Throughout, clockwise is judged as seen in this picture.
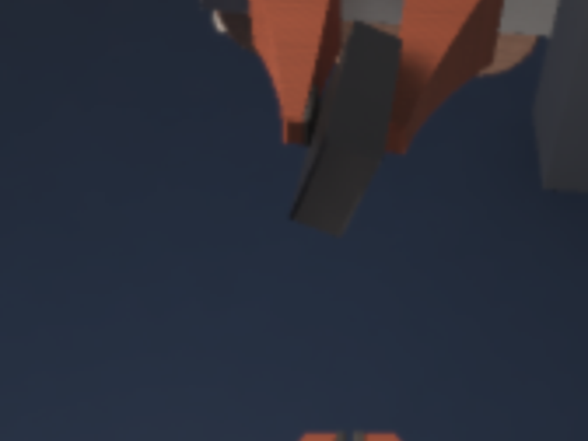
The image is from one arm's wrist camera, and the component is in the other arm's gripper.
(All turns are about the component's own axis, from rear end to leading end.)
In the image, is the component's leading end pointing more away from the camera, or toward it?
toward

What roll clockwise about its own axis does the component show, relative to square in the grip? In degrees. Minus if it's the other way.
20
